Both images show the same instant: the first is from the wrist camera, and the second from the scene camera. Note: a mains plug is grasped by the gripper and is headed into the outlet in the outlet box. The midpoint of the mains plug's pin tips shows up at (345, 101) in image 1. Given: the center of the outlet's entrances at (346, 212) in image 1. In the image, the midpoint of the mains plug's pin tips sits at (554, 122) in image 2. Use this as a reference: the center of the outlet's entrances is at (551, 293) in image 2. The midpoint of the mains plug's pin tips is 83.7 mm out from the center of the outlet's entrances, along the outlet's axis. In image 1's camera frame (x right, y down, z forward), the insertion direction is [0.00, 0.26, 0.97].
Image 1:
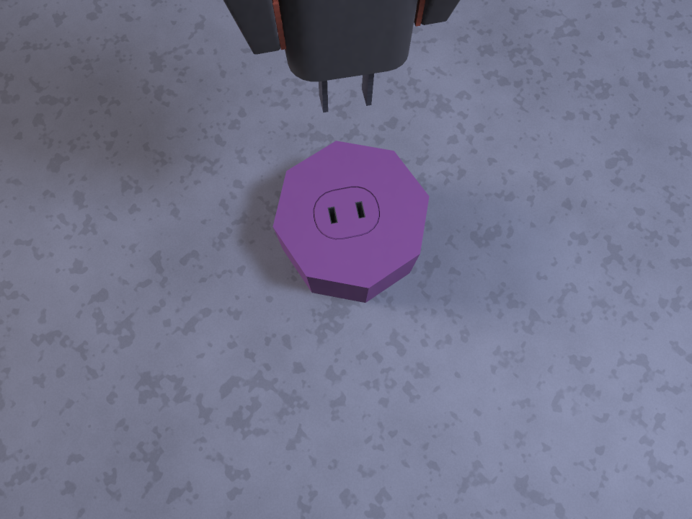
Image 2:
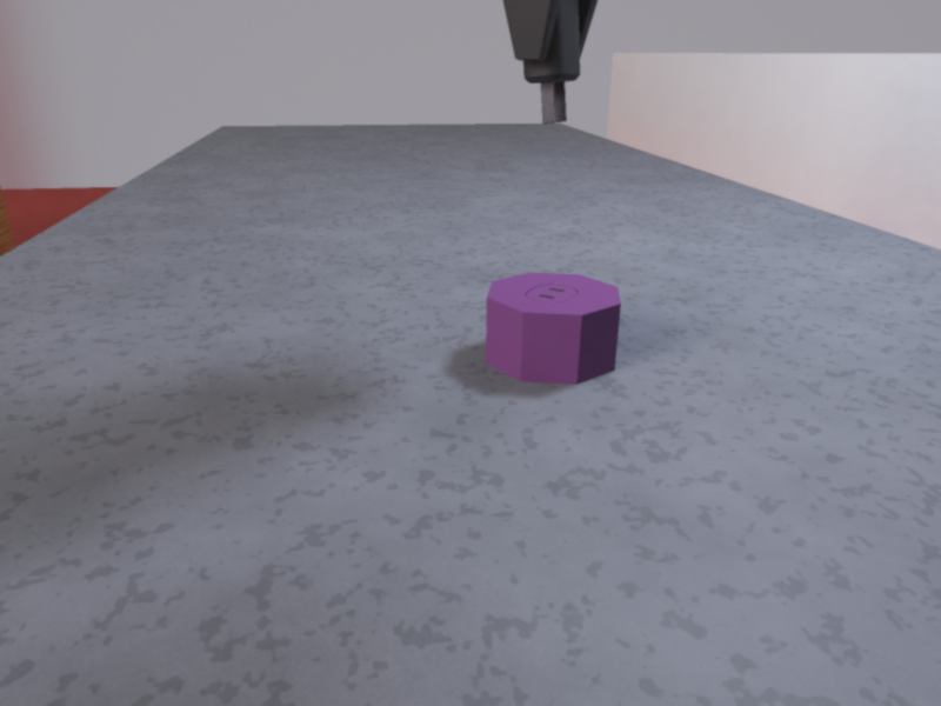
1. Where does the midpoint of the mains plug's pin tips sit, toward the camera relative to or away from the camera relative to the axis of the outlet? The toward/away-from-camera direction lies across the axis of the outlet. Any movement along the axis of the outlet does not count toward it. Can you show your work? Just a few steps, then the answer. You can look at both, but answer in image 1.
Image 1: tip at (345, 101), outlet at (346, 212)
Image 2: tip at (554, 122), outlet at (551, 293)
Let g be the gap along the axis, d the offset away from image 1's camera, and s the offset to the right in image 1
s ≈ -0.5 mm
In image 1 it looks 32.2 mm out along the axis: 0.35 g + 0.94 d = 32.2
In image 2 it looks 80.0 mm out along the axis: 0.95 g + 0.18 d + 0.26 s = 80.0
Solving: g = 83.8 mm, d = 3.1 mm
So: away
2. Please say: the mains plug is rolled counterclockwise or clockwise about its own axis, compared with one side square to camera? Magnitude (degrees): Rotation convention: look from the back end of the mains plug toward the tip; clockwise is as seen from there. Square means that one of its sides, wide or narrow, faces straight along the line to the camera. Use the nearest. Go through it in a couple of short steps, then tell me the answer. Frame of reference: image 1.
Across its tip, its midline runs from (321, 104) to (368, 97)
Square to the camera, that would run from (320, 100) to (369, 101)
So it's rolled about 12° counterclockwise
So: counterclockwise, 12 degrees
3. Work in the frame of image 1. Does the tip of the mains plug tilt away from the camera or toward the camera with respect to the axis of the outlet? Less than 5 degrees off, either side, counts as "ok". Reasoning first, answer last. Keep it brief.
If it were straight, the mains plug would be seen about 33° from end-on
It's seen about 40° from end-on
Its back end leans 40 - 33 = 7° away from the camera, so its tip points toward the camera
So: toward
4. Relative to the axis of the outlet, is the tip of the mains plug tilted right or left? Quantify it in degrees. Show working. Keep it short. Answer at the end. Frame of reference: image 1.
Tip at (345, 101)
30 mm back along its center line: (346, 14)
If it were straight, that would be at (345, 28)
The difference has a component of 1.7 px right
At about 4.27 px/mm, that's 1.7 / 4.27 = 0.4 mm
Its back end leans asin(0.4 / 30) = 1° that way, so its tip points left
So: left, 1 degree
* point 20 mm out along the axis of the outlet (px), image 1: (346, 195)
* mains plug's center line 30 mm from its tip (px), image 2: (551, 54)
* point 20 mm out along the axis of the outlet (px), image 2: (553, 255)
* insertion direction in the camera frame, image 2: [-0.01, 0.92, 0.39]
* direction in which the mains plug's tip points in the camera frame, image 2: [0.09, 0.95, 0.29]
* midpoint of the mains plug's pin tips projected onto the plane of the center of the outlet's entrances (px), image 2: (546, 292)
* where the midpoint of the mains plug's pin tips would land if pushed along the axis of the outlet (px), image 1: (345, 205)
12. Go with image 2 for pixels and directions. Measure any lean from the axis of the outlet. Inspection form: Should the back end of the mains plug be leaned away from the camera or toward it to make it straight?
The back end should be leaned 5° toward the camera.
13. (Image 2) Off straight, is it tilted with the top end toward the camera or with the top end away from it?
Top away
